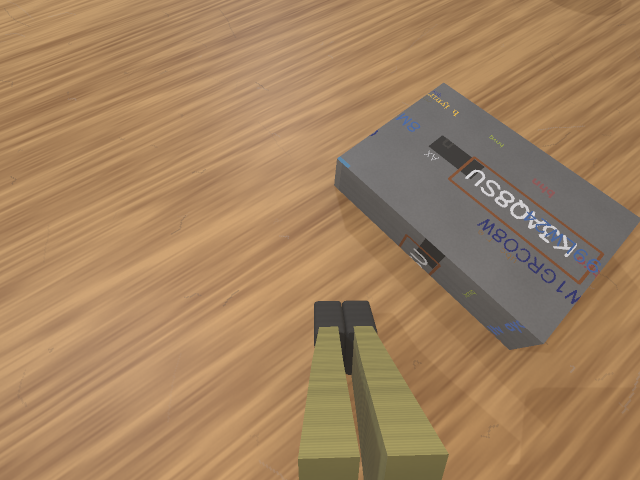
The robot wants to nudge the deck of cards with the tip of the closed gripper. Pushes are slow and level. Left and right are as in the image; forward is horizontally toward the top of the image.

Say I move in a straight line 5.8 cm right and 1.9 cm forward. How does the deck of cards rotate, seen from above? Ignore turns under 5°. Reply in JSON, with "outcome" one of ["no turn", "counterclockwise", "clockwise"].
{"outcome": "counterclockwise"}
